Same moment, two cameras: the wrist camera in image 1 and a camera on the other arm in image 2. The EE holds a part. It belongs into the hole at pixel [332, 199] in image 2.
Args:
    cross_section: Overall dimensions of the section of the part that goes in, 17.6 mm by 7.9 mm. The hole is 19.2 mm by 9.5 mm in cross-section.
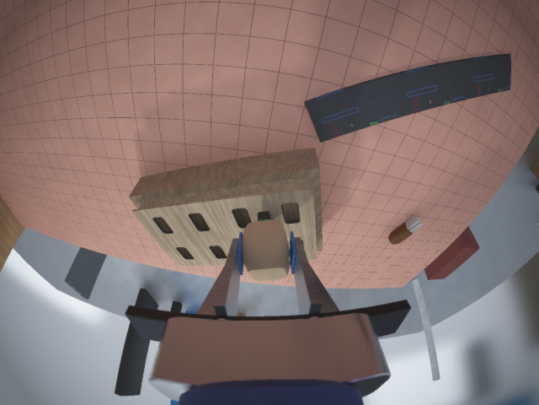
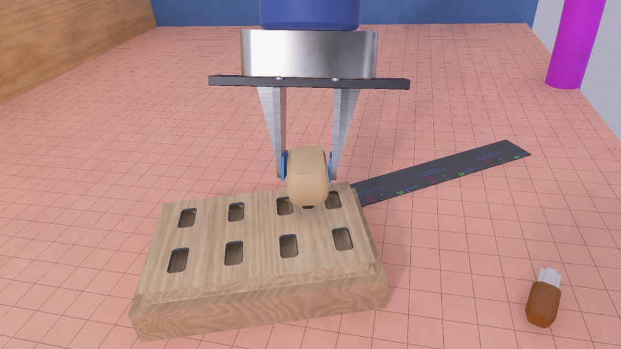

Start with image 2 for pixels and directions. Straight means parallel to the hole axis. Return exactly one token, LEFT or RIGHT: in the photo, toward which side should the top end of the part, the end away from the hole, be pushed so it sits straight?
LEFT

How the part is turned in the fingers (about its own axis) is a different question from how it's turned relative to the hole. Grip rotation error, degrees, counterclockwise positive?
+8.0°

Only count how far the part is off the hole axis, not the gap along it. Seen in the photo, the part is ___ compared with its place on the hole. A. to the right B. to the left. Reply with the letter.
B

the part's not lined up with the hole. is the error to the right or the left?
to the left

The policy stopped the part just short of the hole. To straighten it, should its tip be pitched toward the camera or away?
Its tip should be pitched toward the camera.

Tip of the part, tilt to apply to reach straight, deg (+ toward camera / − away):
12.2°

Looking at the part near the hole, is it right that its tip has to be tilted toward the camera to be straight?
Yes
